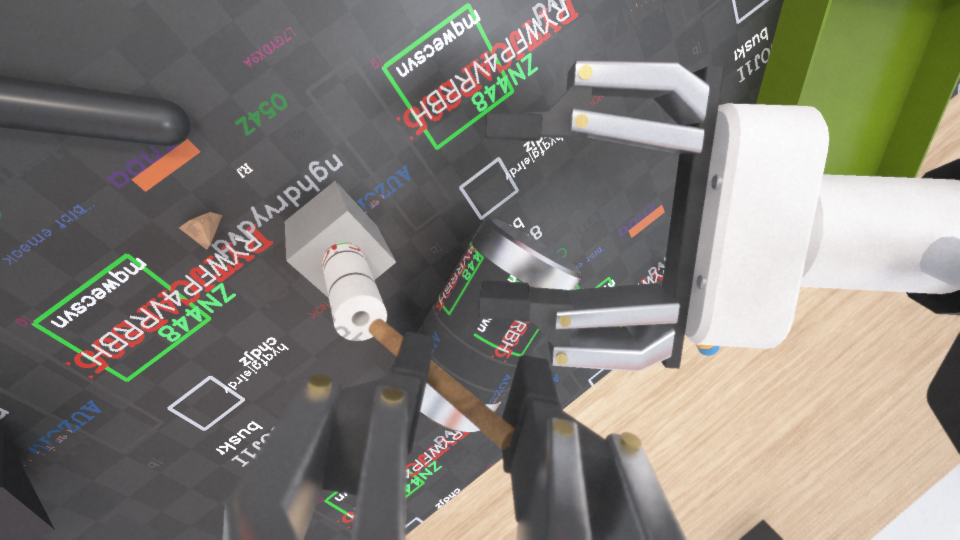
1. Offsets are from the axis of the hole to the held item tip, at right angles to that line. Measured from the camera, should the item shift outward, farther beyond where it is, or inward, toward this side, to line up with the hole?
Outward

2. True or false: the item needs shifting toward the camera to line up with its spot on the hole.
False

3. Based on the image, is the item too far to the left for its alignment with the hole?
No

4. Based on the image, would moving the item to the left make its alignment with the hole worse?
No

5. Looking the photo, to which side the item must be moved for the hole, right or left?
Left

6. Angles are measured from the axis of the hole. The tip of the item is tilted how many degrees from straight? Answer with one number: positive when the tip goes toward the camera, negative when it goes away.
+12°

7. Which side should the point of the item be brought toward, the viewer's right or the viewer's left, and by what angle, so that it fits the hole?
The viewer's right, 23°

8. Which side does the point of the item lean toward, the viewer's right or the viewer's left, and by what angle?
The viewer's left, 23°
